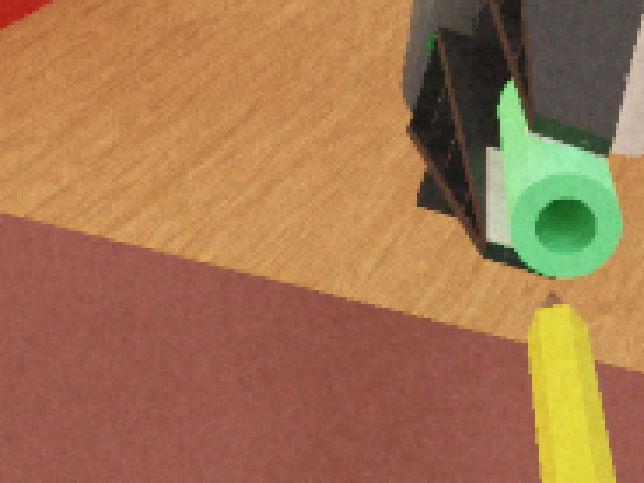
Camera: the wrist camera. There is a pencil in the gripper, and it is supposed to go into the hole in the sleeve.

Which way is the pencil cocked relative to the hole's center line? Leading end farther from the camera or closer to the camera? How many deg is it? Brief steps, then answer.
Leading end at [552, 294]
30 mm back along its center line: [567, 400]
If it were straight, that would be at [567, 400]
The difference has a component of 0.0 px farther from the camera
At about 6.66 px/mm, that's 0.0 / 6.66 = 0.0 mm
Its rear end leans asin(0.0 / 30) = 0° that way
Answer: 0°

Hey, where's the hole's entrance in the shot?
[566, 226]

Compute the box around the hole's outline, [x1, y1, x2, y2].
[535, 197, 597, 255]

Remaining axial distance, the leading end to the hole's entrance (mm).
23.0 mm

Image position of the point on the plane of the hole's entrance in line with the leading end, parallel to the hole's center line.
[542, 230]
